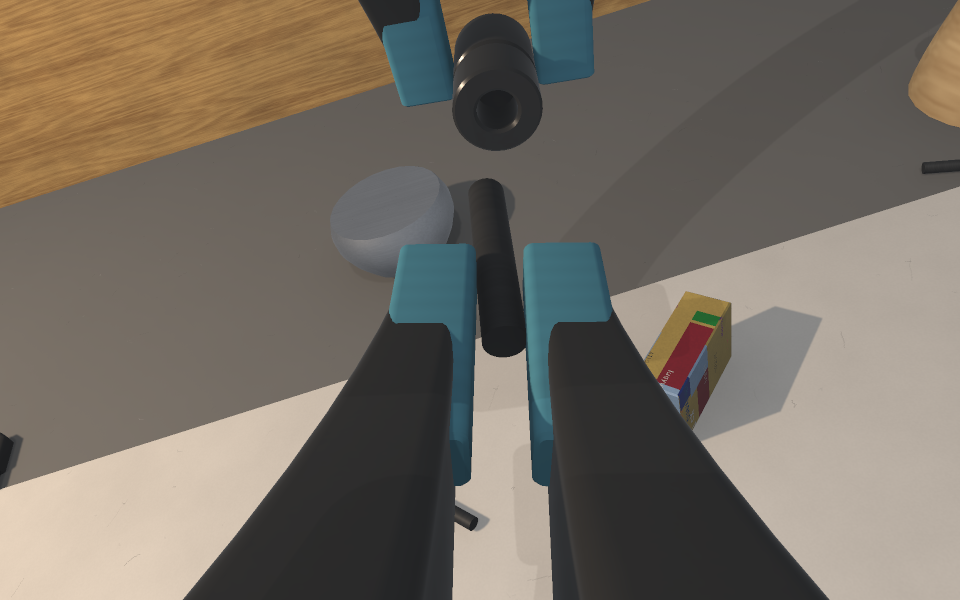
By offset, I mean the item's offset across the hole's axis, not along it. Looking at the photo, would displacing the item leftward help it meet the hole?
No
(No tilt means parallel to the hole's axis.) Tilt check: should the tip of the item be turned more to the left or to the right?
right
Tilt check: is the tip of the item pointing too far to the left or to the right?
left
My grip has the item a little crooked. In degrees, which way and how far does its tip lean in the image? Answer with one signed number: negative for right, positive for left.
3°
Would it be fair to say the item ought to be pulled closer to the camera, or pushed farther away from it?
pulled
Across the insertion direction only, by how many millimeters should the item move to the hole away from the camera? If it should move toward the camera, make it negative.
-9.0 mm
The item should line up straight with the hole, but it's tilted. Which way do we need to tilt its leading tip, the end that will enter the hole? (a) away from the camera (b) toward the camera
a
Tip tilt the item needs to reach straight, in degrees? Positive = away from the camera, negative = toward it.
+2°
